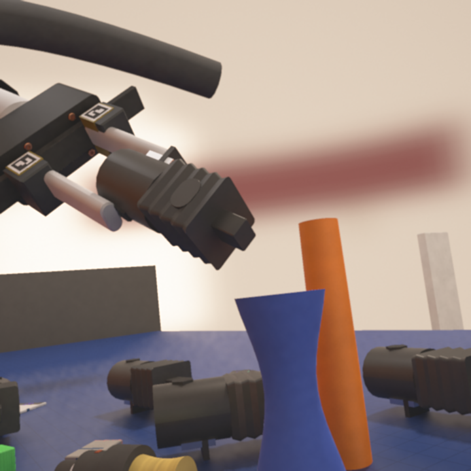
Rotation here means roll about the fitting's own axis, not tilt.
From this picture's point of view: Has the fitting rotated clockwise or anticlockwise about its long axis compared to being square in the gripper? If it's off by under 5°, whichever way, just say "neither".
Anticlockwise
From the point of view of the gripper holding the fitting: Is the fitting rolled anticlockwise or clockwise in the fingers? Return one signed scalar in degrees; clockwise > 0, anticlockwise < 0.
12
